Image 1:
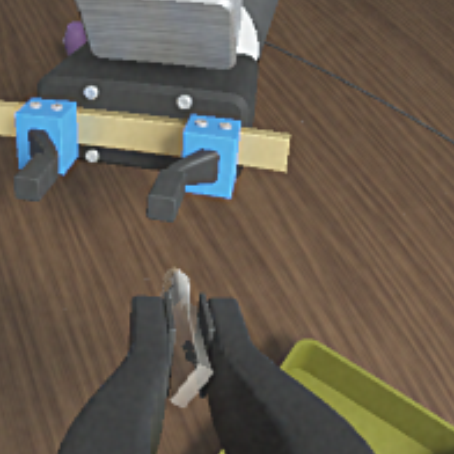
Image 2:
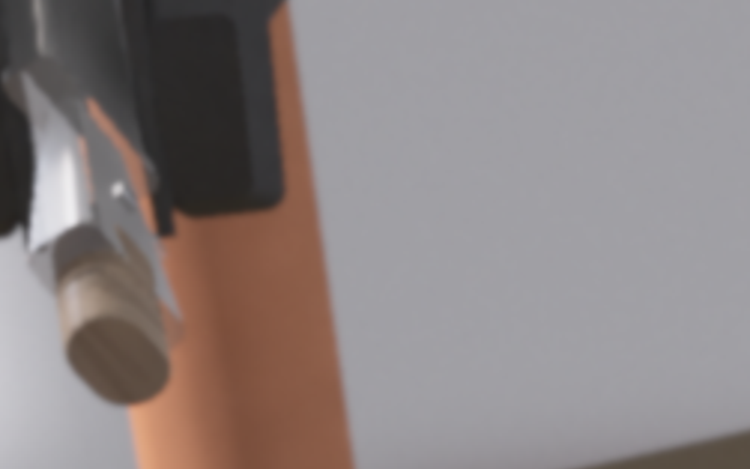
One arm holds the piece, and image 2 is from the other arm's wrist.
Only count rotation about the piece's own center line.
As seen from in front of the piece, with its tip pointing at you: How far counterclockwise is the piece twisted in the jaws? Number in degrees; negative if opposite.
+29
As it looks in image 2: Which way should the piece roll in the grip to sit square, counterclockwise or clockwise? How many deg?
29 degrees clockwise
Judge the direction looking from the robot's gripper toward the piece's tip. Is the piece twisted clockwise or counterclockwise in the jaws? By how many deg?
29 degrees clockwise
